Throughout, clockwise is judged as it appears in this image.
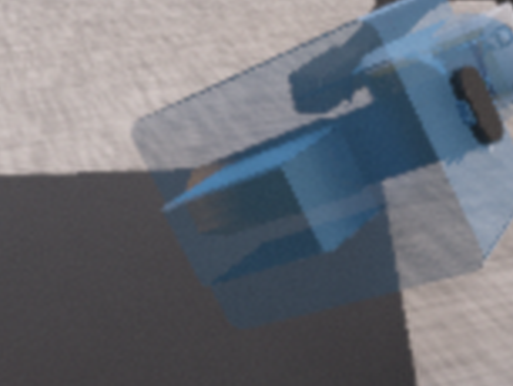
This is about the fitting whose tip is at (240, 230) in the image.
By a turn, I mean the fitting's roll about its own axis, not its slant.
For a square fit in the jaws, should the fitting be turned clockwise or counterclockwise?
clockwise

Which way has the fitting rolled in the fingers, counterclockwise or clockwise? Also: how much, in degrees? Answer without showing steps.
counterclockwise, 20.3 deg
